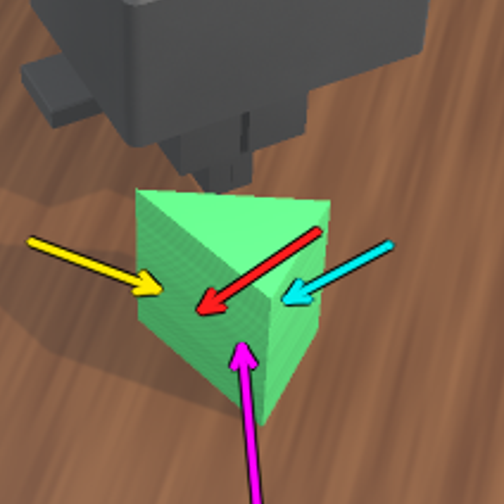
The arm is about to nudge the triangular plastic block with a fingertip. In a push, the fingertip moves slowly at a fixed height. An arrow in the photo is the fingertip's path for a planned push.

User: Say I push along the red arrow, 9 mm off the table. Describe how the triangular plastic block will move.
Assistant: It slides, and turns counterclockwise by about 30° (seen from above).
